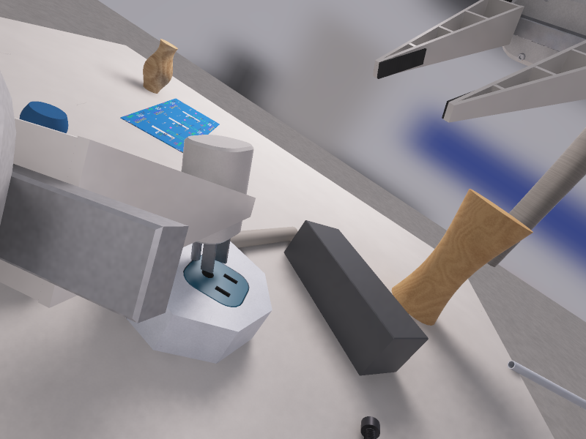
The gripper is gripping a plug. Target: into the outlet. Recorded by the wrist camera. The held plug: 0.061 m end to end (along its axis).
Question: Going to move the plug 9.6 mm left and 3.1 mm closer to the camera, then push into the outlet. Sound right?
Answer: Not yet. That move goes the wrong way. Swing the plug's tail end 20 deg right and 3 deg closer to the camera, pivoting on its bottom. Turn it 13 deg counterclockwise, as seen from its tail end. Shift the plug 9.6 mm right and 3.1 mm closer to the camera. Then guide it straight in.
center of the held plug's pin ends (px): [205, 263]
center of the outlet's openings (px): [217, 279]
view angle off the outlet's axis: 55 deg
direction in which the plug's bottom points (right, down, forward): [-0.19, 0.92, 0.34]
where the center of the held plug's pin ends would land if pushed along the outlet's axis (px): [202, 267]
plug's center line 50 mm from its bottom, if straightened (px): [252, 181]
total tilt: 20 deg
